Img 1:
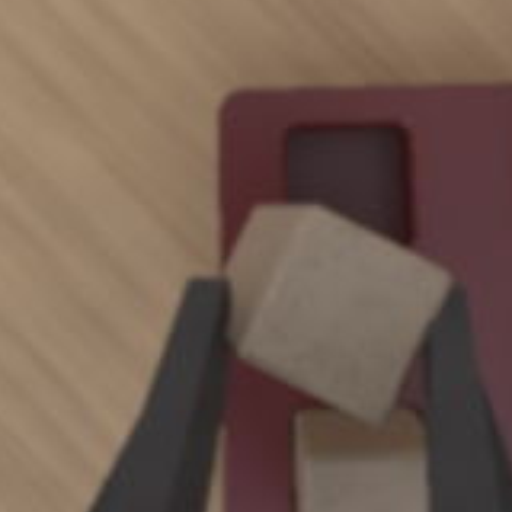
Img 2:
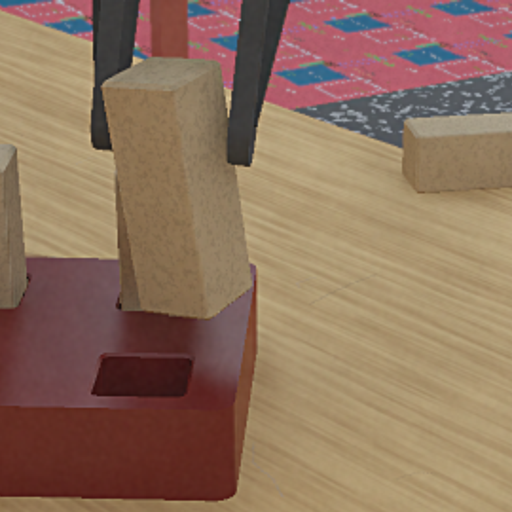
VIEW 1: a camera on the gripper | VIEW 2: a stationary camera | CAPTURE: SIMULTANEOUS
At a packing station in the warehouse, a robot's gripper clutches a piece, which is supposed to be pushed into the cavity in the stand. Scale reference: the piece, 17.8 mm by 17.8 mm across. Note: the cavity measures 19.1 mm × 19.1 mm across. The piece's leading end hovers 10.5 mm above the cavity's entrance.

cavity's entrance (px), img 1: (349, 187)
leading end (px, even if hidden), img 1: (284, 288)
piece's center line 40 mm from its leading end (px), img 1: (332, 308)
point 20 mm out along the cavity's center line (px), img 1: (358, 185)
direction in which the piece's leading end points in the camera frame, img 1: [-0.13, 0.19, 0.97]
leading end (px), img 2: (197, 300)
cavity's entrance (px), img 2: (142, 374)
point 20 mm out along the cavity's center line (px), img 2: (138, 284)
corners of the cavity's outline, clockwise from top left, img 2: (102, 353), (192, 355), (183, 396), (89, 394)
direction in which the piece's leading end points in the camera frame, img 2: [0.12, 0.87, 0.48]
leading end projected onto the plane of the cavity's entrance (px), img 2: (198, 346)
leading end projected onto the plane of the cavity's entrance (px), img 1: (283, 283)

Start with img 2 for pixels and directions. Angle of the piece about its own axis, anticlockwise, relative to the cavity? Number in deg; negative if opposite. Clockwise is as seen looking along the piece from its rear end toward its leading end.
-28

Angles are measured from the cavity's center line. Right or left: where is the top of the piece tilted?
left

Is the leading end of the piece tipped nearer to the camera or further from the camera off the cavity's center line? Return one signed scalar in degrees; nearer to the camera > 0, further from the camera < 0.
+1

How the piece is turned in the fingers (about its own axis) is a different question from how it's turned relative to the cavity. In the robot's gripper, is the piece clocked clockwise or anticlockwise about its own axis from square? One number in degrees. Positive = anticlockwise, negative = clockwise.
-25

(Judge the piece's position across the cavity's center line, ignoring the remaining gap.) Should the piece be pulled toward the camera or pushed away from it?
pulled
